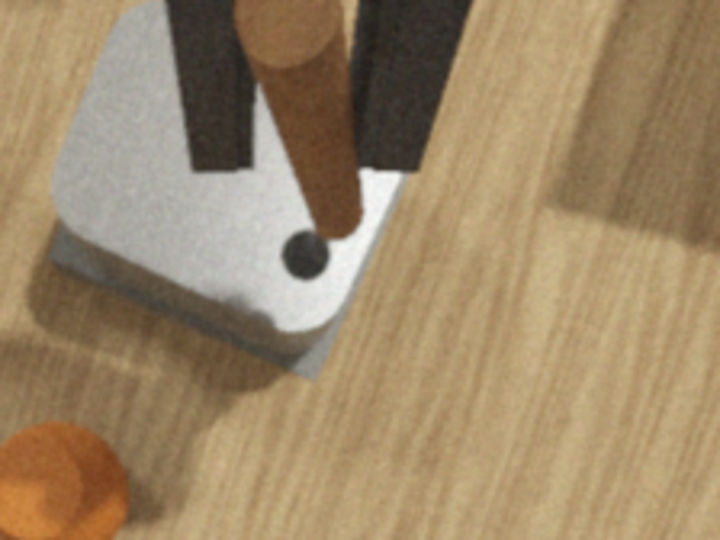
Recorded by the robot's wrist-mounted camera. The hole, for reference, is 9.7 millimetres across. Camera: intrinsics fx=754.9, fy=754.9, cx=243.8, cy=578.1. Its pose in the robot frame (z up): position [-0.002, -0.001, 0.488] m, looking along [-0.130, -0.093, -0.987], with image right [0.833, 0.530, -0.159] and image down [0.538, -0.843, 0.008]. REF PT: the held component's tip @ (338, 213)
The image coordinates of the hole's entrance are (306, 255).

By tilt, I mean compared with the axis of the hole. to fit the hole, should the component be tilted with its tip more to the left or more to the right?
left
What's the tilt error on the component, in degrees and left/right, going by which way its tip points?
9° right
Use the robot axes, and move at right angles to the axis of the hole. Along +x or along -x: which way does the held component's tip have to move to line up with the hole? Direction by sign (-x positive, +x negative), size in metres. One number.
+0.0041
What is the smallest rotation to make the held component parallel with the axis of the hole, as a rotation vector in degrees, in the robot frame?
[-11, 6, 2]
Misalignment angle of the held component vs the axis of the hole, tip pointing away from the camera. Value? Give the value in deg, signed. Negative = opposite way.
+9
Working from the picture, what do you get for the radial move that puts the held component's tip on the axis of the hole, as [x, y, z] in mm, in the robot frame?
[-4.1, 1.6, 0.7]
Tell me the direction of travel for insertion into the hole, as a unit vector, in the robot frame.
[-0.17, -0.02, -0.98]
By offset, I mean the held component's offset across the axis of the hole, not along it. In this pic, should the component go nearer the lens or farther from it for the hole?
Farther
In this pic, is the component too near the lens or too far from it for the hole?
Too near
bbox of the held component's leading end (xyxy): [310, 183, 365, 242]
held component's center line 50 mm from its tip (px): (303, 70)
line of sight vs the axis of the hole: 19 deg
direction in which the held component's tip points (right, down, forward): [0.19, -0.19, 0.96]
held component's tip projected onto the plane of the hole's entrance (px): (319, 273)
